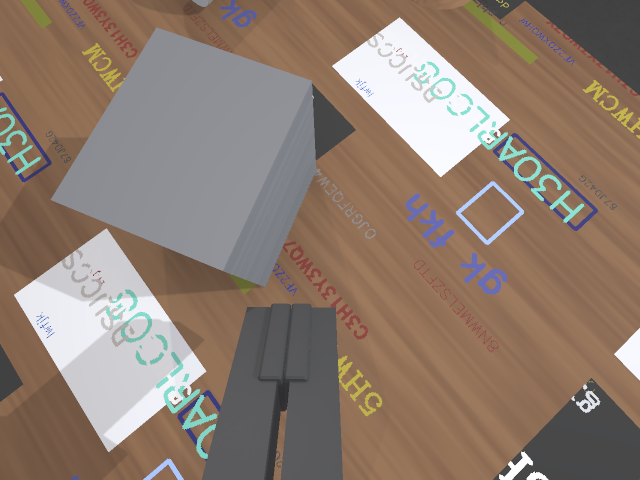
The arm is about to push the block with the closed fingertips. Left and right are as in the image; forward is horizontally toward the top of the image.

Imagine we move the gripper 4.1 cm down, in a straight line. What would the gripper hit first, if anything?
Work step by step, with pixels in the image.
Path of the gripper's tip: (292, 321) to (301, 317)
Height above the table: 5.4 cm to 1.3 cm
Nothing is in the way.
Answer: Nothing
